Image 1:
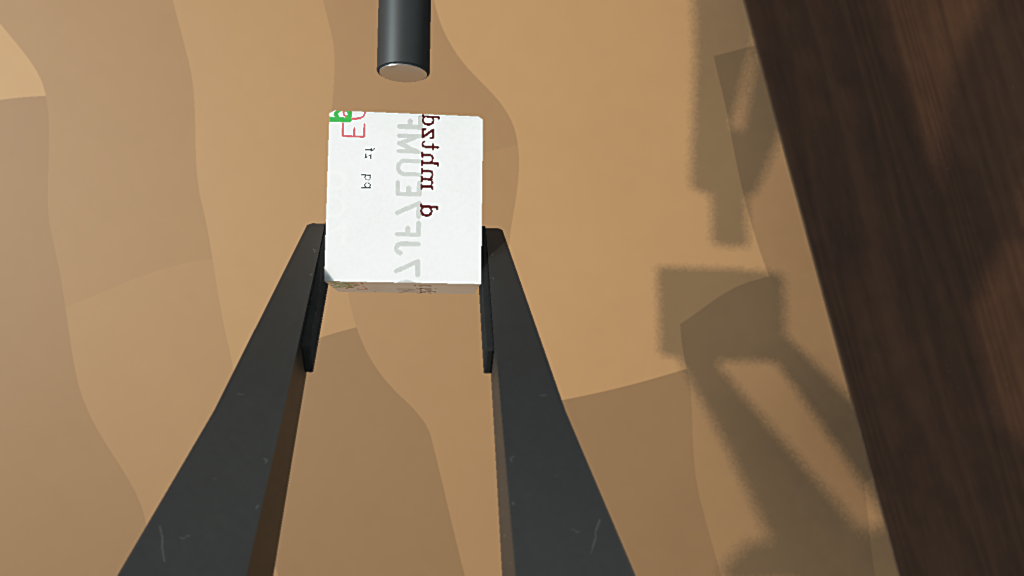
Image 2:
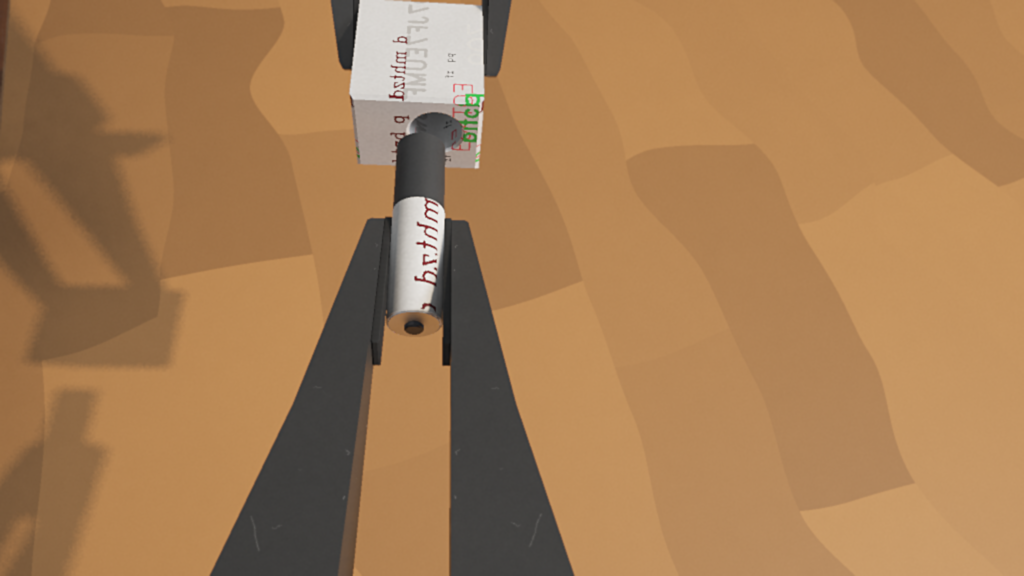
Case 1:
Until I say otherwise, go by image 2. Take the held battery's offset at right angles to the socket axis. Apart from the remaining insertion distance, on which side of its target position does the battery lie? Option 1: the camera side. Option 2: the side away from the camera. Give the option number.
1
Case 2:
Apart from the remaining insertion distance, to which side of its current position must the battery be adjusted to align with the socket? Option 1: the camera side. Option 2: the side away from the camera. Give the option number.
2
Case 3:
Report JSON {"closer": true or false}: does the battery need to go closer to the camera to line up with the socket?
{"closer": false}
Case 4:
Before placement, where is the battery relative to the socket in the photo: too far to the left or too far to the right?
It's too far to the left.
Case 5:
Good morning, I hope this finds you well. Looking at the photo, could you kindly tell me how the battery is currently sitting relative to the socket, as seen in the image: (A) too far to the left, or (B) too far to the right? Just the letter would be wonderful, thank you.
A
